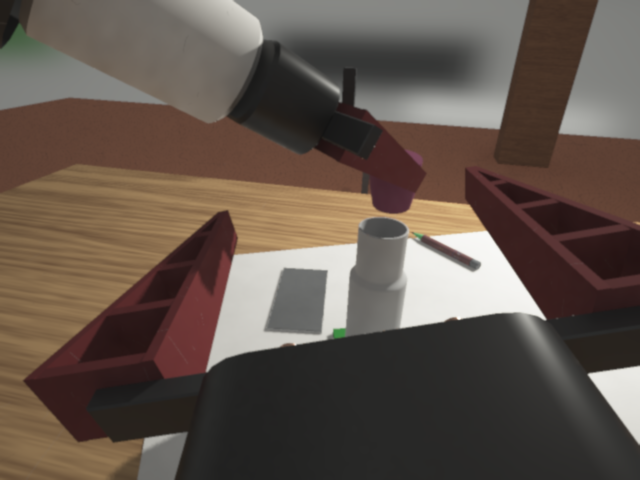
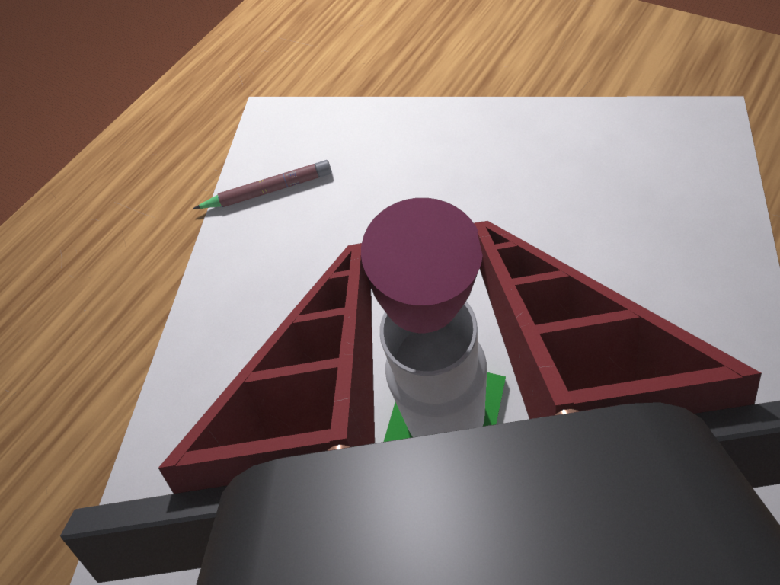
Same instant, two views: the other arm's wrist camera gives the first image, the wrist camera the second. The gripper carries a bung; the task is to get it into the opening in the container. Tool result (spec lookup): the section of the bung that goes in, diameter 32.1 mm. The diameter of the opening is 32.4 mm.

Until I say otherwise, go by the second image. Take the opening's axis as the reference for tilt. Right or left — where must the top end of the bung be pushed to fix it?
It must be pushed to the left.
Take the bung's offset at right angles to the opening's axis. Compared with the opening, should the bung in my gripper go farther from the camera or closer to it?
It should go closer to the camera.
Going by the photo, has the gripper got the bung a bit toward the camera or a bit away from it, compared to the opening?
A bit away from the camera, 4.6 mm.
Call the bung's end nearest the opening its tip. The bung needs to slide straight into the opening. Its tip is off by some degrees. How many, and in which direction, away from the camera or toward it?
5.0 degrees, away from the camera.
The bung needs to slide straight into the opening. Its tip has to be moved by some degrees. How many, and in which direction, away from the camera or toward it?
5.0 degrees, toward the camera.
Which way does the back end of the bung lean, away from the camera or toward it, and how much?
Toward the camera, 5.0 degrees.
